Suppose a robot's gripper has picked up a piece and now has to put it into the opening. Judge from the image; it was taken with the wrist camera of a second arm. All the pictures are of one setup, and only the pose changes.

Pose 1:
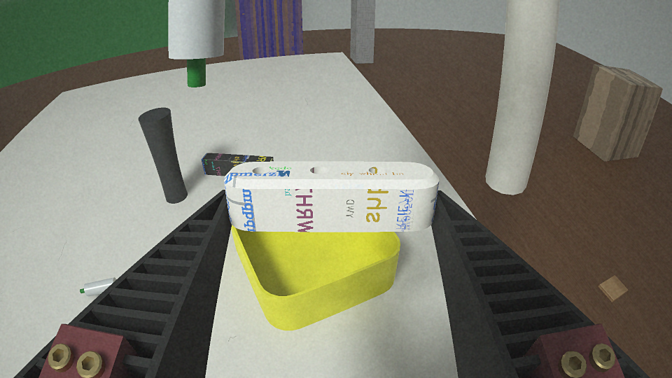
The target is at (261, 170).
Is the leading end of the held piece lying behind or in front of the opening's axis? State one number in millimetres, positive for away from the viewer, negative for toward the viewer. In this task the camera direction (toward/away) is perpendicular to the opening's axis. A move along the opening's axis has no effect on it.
-4
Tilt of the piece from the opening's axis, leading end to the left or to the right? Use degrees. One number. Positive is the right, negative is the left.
-4
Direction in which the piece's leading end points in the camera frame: [-0.08, 0.89, 0.45]
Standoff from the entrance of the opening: 27 mm

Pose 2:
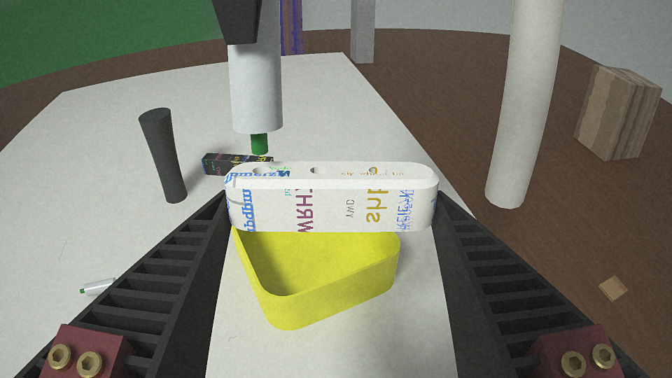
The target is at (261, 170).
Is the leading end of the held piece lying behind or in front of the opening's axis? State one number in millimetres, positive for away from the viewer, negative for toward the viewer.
0
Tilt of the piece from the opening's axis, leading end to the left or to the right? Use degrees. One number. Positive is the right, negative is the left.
0
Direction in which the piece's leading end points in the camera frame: [-0.01, 0.90, 0.44]
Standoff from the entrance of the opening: 6 mm

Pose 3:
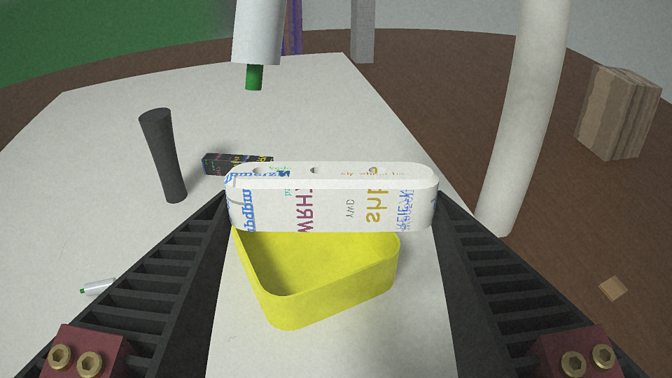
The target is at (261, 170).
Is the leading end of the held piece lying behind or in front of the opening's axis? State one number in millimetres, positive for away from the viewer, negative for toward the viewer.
6
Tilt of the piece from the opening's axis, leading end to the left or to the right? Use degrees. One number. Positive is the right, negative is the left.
-7
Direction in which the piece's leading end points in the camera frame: [-0.12, 0.92, 0.36]
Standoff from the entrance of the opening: 23 mm

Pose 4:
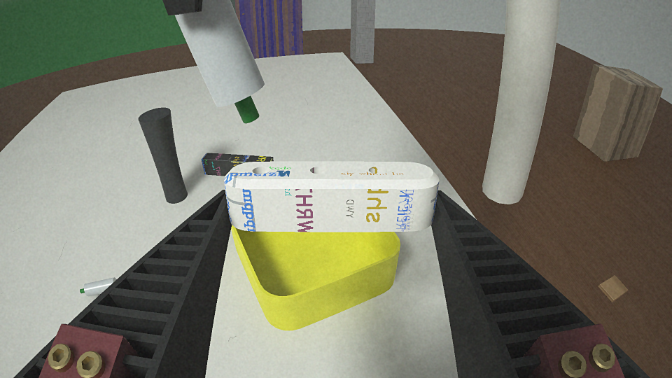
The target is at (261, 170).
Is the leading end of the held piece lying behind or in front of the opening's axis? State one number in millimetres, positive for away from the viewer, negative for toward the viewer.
-3
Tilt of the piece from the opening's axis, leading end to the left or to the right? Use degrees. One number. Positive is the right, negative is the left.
19
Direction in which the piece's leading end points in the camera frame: [0.30, 0.79, 0.54]
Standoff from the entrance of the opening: 16 mm

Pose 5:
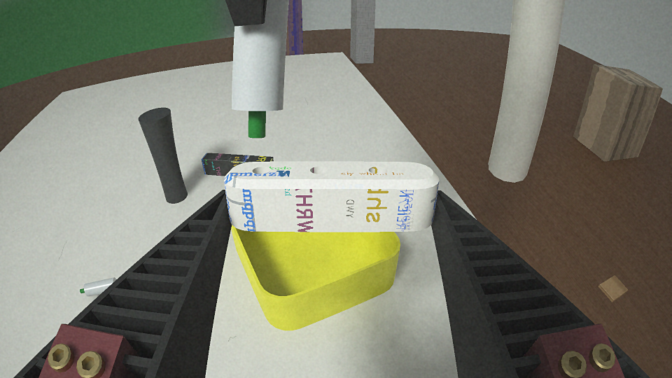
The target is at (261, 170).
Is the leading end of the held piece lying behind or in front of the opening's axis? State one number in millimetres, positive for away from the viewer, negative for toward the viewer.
-3
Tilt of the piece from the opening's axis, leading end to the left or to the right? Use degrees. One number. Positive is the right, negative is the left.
-5
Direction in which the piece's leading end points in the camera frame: [-0.06, 0.96, 0.29]
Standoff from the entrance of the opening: 11 mm

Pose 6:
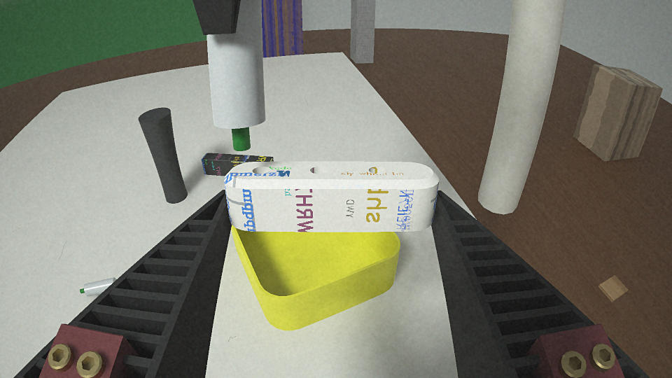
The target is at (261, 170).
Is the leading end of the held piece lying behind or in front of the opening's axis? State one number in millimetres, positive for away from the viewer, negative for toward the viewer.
-4
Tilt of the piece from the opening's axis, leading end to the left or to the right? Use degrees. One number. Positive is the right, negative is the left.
0
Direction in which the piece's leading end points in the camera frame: [-0.01, 0.90, 0.44]
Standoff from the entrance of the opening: 9 mm

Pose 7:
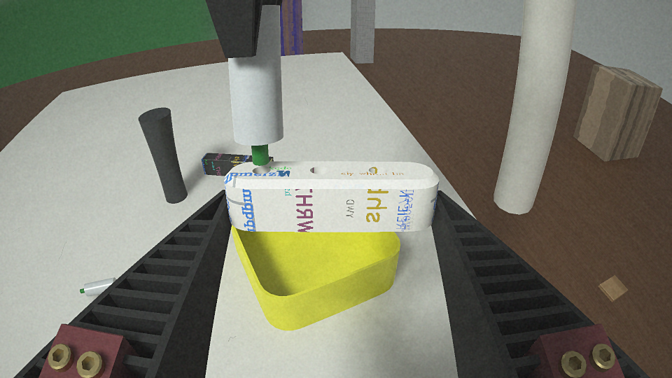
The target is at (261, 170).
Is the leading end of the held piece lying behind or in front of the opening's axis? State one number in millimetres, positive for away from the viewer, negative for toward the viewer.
0
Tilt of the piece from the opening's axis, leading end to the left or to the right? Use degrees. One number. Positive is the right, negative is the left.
0
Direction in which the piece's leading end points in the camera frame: [-0.01, 0.90, 0.44]
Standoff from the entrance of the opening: 2 mm

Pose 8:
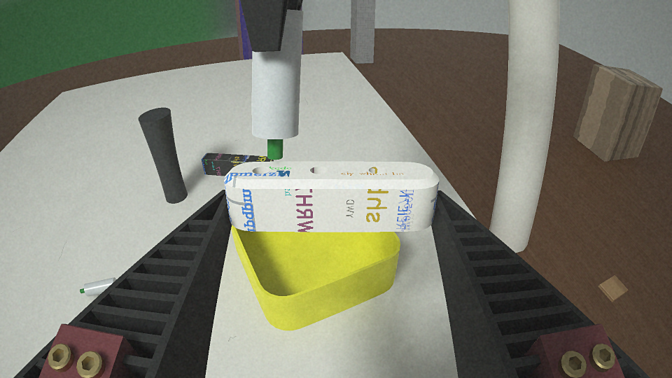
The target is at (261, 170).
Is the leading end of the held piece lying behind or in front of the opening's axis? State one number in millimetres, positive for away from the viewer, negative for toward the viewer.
6
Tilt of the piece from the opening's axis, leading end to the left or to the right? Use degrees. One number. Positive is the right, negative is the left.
-3
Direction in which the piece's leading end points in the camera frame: [-0.06, 0.91, 0.40]
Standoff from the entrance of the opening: 1 mm
